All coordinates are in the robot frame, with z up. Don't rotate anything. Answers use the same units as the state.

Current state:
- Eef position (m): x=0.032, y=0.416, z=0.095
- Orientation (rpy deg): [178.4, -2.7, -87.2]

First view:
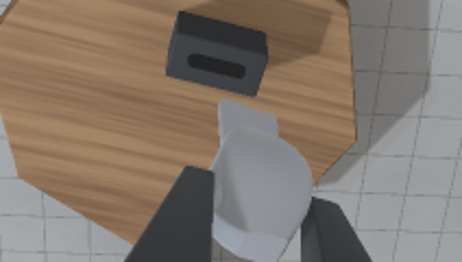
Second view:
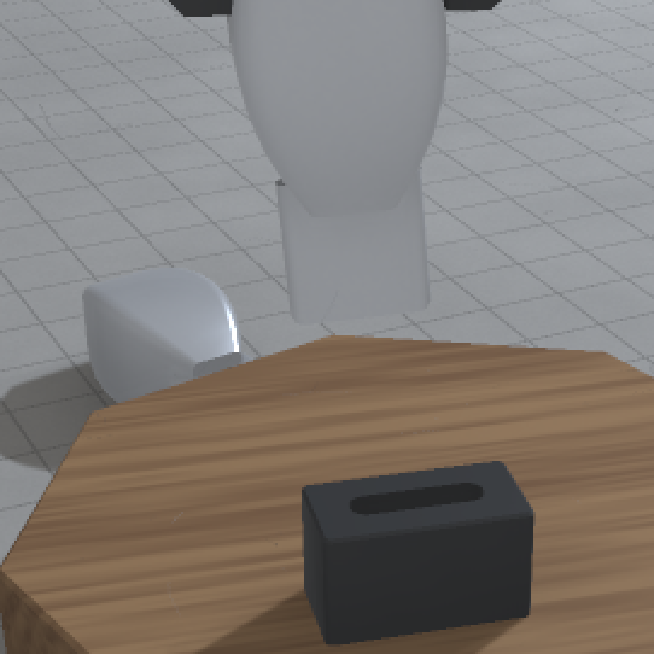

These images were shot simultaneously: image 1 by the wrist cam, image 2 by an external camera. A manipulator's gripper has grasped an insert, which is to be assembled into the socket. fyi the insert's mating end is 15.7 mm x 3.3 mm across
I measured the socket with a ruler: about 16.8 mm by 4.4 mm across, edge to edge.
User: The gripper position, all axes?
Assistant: x=0.032, y=0.416, z=0.095
